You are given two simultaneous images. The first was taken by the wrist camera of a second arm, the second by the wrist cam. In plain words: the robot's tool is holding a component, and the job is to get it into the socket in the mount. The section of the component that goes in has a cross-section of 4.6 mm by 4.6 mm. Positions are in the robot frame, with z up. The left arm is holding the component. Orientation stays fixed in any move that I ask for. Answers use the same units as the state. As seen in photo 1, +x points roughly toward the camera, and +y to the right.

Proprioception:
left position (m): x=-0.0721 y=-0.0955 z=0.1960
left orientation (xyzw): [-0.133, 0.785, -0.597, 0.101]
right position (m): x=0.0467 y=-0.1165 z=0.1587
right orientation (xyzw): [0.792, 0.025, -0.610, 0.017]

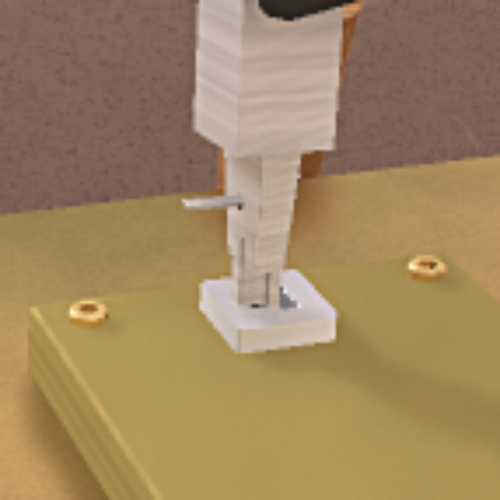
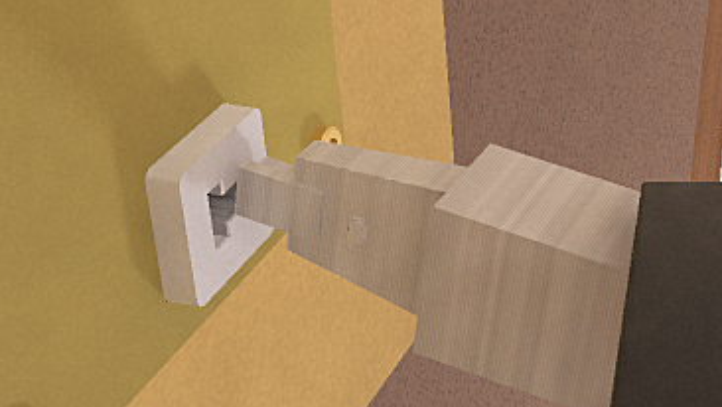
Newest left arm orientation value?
[-0.133, 0.785, -0.597, 0.101]
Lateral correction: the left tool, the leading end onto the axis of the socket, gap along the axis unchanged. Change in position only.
x=-0.0020 y=0.0020 z=0.0000
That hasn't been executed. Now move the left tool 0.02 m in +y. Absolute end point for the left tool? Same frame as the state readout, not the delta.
x=-0.0721 y=-0.0755 z=0.1960
